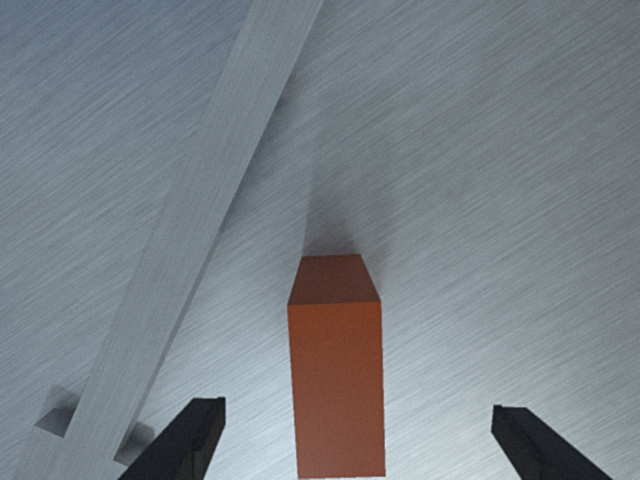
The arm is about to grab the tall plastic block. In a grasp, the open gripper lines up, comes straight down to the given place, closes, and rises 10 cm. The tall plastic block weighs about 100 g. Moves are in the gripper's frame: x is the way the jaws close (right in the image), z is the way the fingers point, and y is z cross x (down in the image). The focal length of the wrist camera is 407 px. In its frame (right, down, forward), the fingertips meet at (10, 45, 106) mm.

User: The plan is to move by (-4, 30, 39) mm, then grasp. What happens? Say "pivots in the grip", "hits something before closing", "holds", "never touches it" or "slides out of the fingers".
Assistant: holds

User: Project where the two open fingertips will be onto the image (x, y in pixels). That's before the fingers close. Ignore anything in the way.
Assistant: (242, 424) and (429, 430)

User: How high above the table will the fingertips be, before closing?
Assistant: 50 mm

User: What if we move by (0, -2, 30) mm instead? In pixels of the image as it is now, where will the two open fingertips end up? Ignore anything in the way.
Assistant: (248, 351) and (455, 357)

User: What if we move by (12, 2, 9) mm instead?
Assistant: (276, 400) and (520, 407)

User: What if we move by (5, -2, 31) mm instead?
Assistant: (262, 352) and (469, 358)

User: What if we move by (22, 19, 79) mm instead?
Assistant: (315, 351) and (465, 356)
